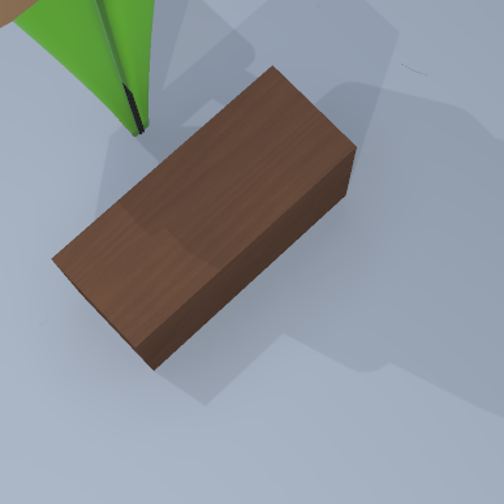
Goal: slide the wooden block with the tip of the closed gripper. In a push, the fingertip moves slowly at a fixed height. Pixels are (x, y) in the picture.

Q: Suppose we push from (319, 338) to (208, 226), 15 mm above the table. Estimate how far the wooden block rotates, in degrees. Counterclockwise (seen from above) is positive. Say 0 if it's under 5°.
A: 0
